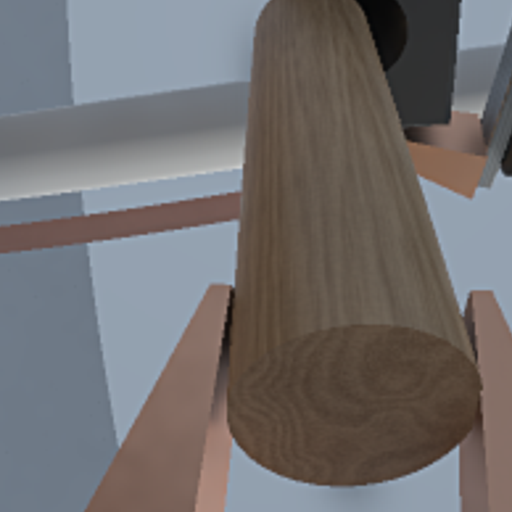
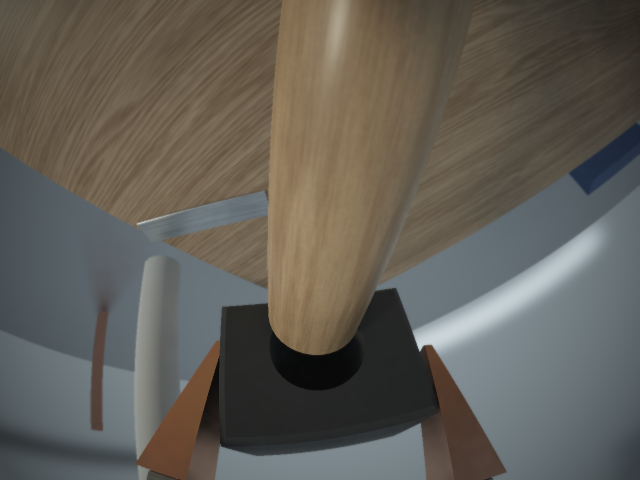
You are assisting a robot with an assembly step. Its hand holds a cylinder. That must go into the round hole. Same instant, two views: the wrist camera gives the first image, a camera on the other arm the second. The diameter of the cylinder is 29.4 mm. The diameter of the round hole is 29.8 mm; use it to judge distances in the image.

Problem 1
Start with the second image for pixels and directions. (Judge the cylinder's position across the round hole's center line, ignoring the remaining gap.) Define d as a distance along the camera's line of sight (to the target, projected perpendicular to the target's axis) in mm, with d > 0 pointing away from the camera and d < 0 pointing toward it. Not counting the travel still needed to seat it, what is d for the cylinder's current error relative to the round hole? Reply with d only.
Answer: 10.4

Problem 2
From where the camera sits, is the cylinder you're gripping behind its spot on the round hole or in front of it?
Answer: Behind

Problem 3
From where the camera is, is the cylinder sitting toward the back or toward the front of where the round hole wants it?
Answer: back

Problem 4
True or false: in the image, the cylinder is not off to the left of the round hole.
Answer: False

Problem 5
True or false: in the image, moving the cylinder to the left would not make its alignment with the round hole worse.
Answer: False

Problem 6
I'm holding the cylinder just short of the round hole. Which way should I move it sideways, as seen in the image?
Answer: Right.

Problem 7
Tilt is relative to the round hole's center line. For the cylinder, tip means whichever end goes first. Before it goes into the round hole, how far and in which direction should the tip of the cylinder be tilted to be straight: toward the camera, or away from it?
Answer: 1.5° away from the camera

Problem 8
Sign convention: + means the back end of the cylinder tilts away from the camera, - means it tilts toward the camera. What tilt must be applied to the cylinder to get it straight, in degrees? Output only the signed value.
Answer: -1.5

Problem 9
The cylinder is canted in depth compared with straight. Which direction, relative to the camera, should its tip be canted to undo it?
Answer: Away from the camera

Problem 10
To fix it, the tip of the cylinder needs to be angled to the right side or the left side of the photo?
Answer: It needs to be angled to the right side.

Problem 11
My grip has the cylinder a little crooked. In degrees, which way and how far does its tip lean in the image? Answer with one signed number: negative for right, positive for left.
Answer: 6.5°

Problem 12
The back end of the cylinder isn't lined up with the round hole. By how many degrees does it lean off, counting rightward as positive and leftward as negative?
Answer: +6.5°
